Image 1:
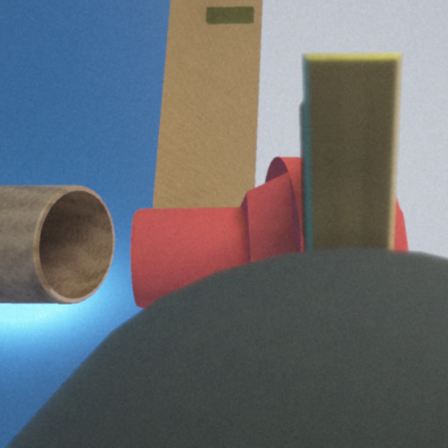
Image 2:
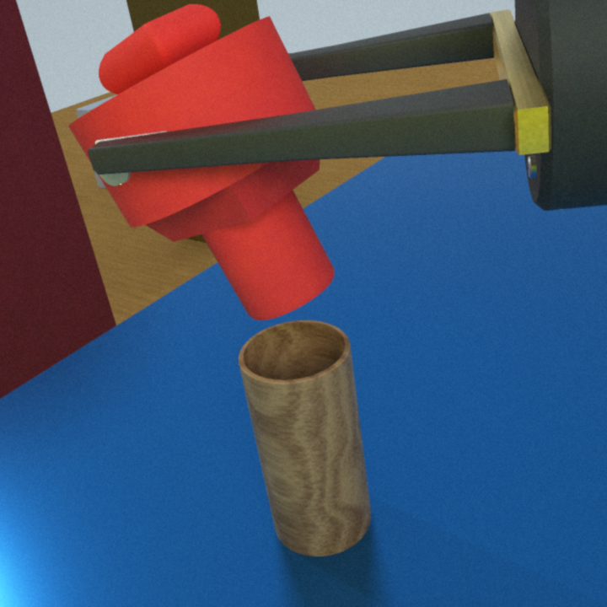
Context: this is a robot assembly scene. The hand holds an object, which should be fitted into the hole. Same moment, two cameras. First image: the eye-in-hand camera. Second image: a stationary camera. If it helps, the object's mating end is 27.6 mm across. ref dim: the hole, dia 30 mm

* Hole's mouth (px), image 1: [81, 244]
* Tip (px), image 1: [137, 258]
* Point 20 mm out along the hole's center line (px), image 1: [151, 244]
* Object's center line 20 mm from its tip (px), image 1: [213, 254]
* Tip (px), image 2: [292, 294]
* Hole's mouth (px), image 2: [293, 349]
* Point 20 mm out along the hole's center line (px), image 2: [283, 289]
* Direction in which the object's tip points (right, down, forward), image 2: [0.46, 0.83, 0.31]
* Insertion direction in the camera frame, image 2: [0.13, 0.86, 0.49]
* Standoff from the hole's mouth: 16.2 mm
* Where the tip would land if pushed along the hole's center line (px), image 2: [300, 342]
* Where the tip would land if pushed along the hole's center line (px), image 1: [80, 258]
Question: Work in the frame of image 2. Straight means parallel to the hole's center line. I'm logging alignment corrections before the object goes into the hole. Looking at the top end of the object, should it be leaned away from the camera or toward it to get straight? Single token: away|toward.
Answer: toward
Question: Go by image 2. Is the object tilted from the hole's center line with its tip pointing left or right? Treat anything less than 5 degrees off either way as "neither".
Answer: Right
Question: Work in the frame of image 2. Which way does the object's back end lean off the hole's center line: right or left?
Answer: Left
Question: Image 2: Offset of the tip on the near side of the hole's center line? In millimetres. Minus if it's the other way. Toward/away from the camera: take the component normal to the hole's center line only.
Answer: -3.1
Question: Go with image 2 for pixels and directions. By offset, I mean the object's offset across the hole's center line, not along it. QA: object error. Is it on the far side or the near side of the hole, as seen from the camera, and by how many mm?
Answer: Far side, 3.1 mm
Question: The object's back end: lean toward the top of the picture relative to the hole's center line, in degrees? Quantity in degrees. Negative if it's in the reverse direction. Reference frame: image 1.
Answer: 3.5
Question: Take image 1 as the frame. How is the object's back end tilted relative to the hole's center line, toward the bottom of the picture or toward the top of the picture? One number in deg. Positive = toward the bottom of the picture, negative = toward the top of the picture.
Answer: -3.5
